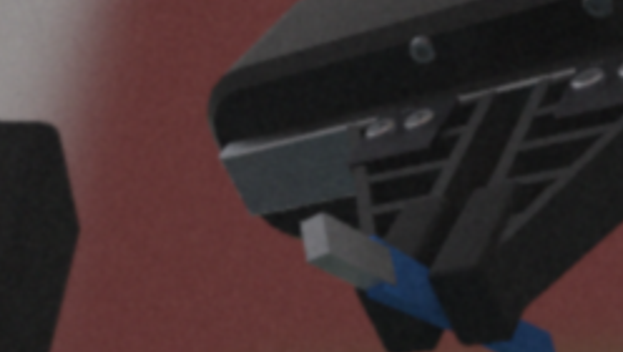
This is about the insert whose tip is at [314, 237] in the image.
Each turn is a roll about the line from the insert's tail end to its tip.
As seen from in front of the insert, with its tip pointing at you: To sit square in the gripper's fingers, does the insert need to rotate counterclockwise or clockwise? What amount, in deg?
Clockwise, 13°
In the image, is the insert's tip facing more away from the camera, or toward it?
Toward
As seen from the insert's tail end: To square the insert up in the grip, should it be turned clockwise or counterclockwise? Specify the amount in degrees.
Counterclockwise, 13°
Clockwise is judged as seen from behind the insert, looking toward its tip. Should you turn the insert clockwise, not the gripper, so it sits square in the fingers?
No
